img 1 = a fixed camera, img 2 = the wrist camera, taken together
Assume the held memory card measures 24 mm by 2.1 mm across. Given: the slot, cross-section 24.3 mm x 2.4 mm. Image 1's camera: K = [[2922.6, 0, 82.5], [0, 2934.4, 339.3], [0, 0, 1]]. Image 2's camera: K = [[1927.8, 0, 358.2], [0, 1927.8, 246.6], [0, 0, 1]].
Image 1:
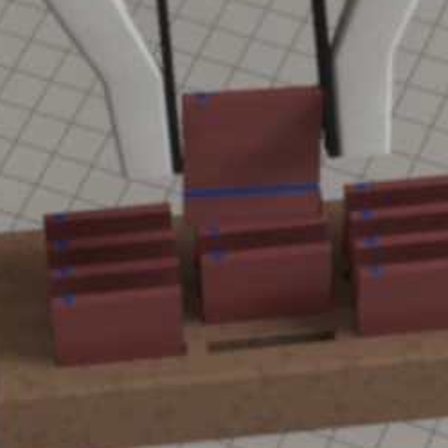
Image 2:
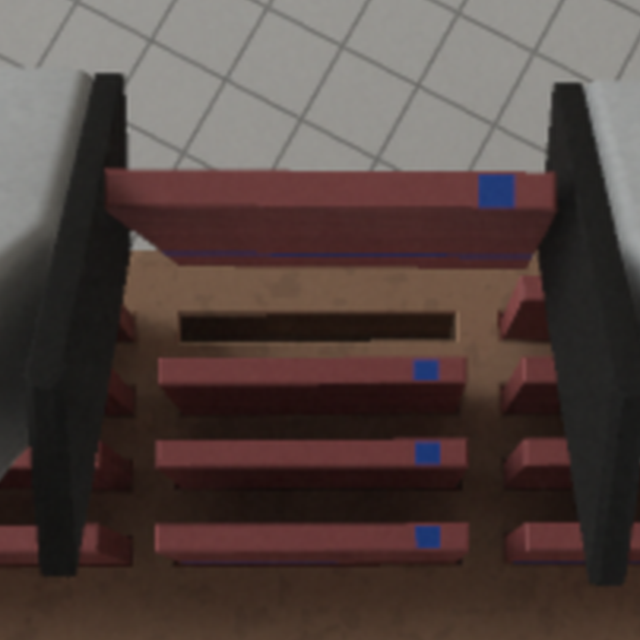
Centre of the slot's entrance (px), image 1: (270, 340)
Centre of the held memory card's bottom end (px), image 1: (250, 220)
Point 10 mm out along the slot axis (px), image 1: (269, 309)
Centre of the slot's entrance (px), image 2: (318, 327)
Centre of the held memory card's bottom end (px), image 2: (352, 253)
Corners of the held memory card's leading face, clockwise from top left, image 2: (180, 236), (526, 239), (526, 269), (179, 266)
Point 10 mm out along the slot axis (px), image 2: (315, 308)
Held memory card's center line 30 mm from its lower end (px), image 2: (330, 194)
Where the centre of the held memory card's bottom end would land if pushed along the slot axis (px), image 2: (354, 334)
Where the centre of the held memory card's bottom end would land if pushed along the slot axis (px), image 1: (252, 339)
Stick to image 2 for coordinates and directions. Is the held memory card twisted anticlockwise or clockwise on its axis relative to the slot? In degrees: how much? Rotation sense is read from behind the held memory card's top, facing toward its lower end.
Clockwise, 1°
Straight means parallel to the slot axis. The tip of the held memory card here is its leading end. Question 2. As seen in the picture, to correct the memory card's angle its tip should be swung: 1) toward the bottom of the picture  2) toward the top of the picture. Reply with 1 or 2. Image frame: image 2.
1
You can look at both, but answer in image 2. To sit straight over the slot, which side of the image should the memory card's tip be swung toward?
Left
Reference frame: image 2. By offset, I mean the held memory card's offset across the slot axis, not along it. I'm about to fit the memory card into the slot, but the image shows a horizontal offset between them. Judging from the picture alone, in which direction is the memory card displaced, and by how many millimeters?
Right, 3.2 mm.
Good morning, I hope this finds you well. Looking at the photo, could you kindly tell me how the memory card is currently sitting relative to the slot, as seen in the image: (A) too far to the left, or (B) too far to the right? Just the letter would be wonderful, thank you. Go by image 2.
B
